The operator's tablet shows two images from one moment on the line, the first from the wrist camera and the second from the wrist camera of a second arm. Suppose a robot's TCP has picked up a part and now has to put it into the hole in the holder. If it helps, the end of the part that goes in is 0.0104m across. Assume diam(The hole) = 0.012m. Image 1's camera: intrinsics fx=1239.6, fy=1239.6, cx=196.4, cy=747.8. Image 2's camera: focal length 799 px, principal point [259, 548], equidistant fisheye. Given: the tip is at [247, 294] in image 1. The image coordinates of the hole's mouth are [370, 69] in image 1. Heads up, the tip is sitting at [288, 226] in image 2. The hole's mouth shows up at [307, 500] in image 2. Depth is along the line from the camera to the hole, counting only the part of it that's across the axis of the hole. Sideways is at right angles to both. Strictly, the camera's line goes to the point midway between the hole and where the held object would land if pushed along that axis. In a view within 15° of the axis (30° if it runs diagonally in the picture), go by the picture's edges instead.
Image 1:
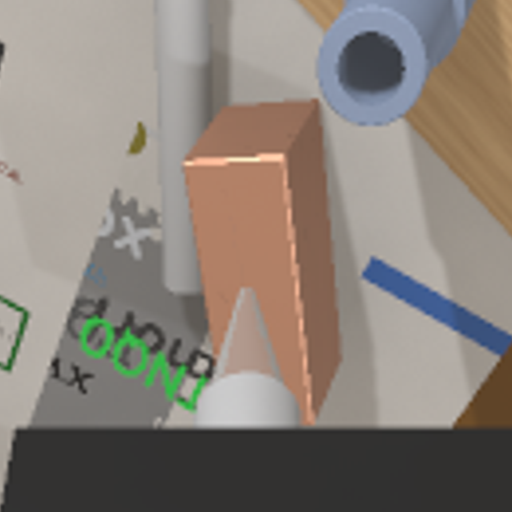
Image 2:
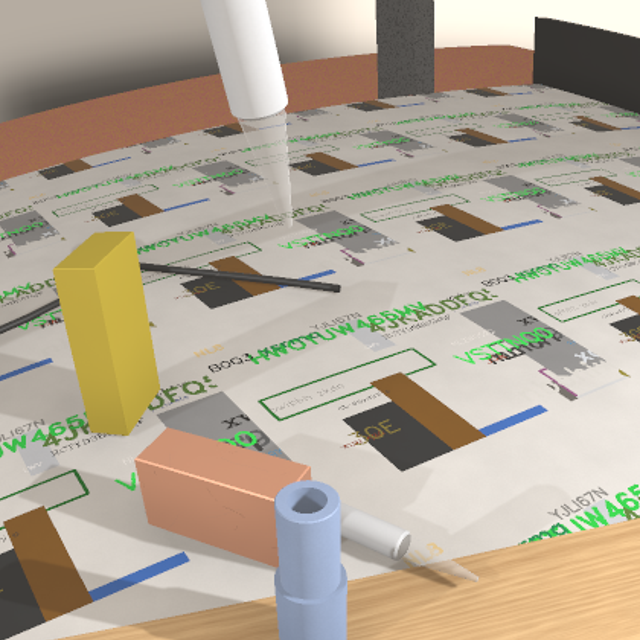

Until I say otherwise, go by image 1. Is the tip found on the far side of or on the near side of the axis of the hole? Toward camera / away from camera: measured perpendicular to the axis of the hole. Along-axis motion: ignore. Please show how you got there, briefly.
Image 1: tip at [247, 294], hole at [370, 69]
Image 2: tip at [288, 226], hole at [307, 500]
Let g be the gap along the axis, d the offset away from image 1's camera, and s the offset to the right in image 1
s ≈ 0.5 mm
In image 1 it looks 29.8 mm out along the axis: 0.34 g + 0.94 d = 29.8
In image 2 it looks 64.6 mm out along the axis: 0.76 g + 0.58 d - 0.28 s = 64.6
Solving: g = 84.2 mm, d = 1.2 mm
Answer: Far side

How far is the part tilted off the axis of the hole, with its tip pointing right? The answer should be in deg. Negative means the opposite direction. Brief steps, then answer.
Tip at [247, 294]
30 mm back along its center line: [247, 411]
If it were straight, that would be at [180, 413]
The difference has a component of 56.6 px right
At about 8.74 px/mm, that's 56.6 / 8.74 = 6.5 mm
Its rear end leans asin(6.5 / 30) = 13° that way, so its tip points left
Answer: -13

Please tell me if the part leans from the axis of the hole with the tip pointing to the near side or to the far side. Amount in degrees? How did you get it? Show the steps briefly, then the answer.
Tip at [247, 294]
30 mm back along its center line: [247, 411]
If it were straight, that would be at [180, 413]
The difference has a component of 31.5 px to the near side
At about 7.32 px/mm, that's 31.5 / 7.32 = 4.3 mm
Its rear end leans asin(4.3 / 30) = 8° that way, so its tip points to the far side
Answer: Far side, 8°

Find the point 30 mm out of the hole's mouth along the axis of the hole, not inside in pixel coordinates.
[334, 132]

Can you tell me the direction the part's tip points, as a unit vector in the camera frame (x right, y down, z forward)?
[0.03, -0.70, 0.71]

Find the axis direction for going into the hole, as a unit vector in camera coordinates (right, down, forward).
[0.28, -0.70, 0.66]

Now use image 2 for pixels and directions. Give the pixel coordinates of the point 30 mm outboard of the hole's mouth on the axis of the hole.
[303, 415]

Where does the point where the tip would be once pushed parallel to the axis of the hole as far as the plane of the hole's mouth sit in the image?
[303, 498]

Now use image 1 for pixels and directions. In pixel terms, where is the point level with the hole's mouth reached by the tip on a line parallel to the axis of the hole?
[370, 76]

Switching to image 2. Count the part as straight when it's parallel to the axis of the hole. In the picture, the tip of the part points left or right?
right

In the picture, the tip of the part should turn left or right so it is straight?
left

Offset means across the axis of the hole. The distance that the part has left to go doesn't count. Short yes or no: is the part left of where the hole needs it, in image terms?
Yes

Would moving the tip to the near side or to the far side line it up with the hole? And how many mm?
Near side, 0.8 mm
